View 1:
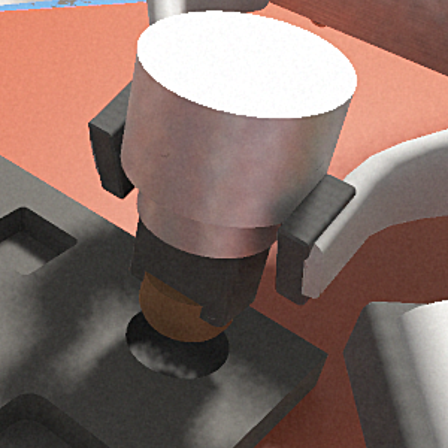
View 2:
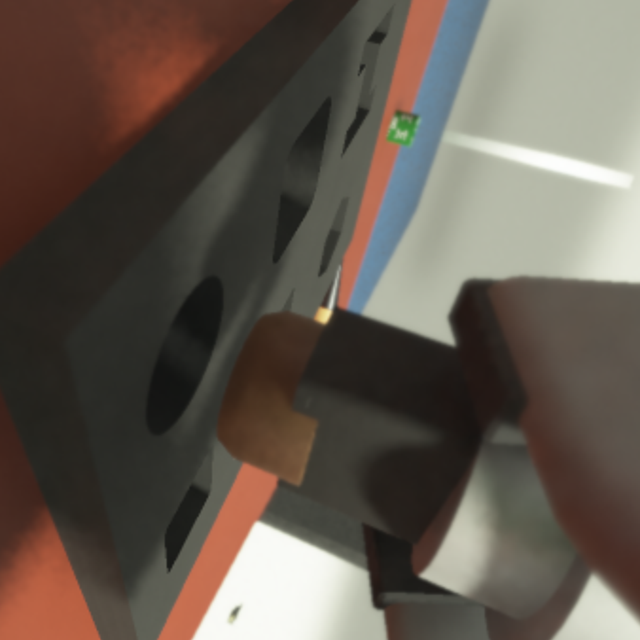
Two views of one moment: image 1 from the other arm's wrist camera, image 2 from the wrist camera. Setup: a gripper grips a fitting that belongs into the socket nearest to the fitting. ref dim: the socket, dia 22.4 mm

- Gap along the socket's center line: 0.008 m
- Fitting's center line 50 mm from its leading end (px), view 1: [235, 103]
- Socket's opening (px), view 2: [188, 355]
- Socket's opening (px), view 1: [177, 340]
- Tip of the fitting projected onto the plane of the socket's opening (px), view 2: [188, 355]
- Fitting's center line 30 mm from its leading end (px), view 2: [482, 468]
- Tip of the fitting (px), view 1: [184, 312]
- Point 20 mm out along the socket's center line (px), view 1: [194, 269]
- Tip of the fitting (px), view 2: [245, 377]
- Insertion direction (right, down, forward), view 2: [-0.91, -0.33, 0.25]
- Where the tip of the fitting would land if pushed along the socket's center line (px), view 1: [177, 340]
